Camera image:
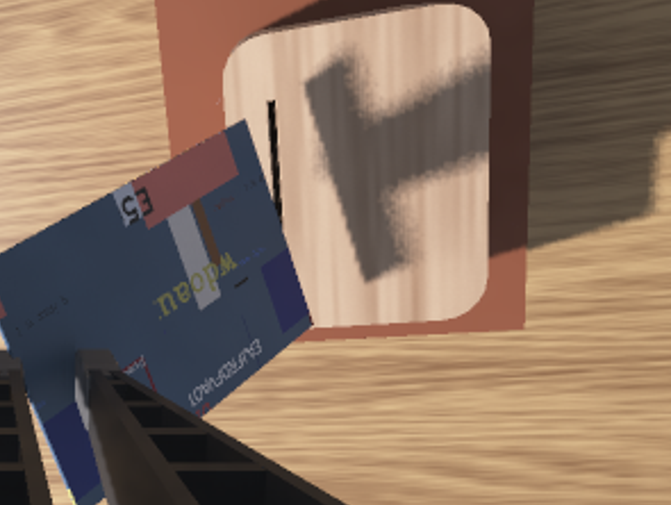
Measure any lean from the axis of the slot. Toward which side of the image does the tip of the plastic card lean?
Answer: Right

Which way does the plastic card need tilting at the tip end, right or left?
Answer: Left

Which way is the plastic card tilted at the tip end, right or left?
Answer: Right

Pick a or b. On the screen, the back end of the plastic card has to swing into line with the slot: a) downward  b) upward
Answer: b

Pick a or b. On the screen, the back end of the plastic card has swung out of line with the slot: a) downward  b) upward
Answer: a

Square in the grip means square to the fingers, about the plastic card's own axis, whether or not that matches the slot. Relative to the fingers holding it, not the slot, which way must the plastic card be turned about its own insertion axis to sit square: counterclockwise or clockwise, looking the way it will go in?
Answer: Clockwise

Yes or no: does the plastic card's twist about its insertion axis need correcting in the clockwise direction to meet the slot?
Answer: Yes

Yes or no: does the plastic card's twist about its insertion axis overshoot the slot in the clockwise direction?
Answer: No

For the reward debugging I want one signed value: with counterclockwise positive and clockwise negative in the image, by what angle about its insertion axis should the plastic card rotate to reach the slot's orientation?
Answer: -13°
